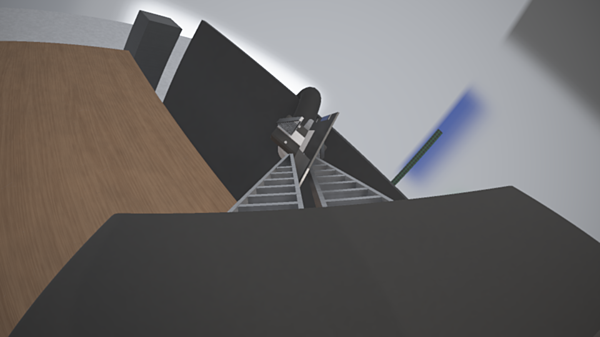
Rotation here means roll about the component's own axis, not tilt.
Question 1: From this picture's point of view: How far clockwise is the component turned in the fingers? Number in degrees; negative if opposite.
31
